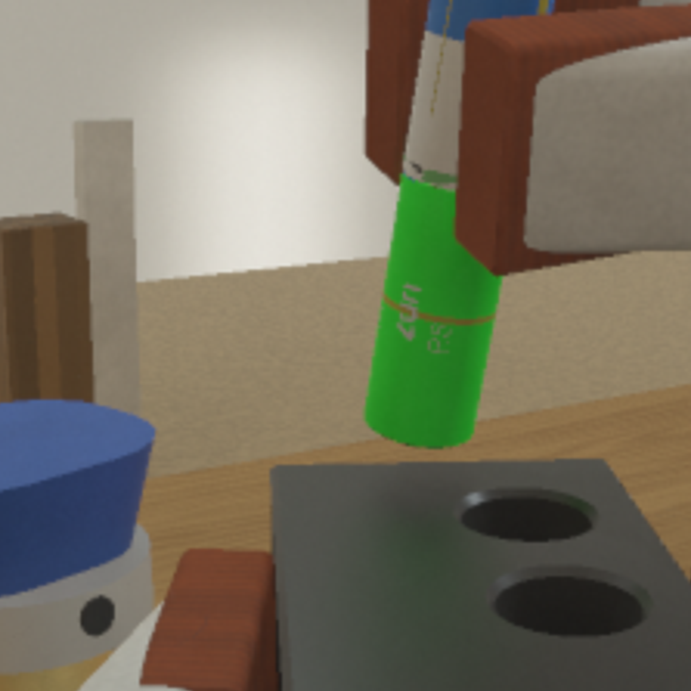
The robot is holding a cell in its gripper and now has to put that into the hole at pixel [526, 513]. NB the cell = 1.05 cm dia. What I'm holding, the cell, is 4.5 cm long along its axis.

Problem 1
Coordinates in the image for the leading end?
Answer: (417,427)

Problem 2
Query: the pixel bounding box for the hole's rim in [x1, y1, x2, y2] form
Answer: [461, 490, 591, 538]

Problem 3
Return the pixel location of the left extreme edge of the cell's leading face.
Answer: (365,418)

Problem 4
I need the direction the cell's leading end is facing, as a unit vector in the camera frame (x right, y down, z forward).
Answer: [-0.16, 0.91, 0.39]

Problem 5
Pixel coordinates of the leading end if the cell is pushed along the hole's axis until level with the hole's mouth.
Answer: (417,466)

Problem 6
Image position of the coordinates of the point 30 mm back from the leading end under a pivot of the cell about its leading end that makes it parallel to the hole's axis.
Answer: (425,107)

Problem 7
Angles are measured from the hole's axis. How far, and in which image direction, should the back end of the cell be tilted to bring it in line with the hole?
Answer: 8° to the left

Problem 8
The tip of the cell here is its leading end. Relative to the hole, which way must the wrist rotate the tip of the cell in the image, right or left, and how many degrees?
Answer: Right, 8 degrees

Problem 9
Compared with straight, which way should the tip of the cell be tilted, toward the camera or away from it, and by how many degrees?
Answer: Toward the camera, 4°

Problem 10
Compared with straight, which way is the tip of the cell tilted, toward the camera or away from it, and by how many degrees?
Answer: Away from the camera, 4°

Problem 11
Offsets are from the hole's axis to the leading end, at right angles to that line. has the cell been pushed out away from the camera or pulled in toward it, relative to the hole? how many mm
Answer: pushed out away from the camera, 10.9 mm

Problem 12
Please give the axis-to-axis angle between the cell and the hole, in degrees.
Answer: 9 deg
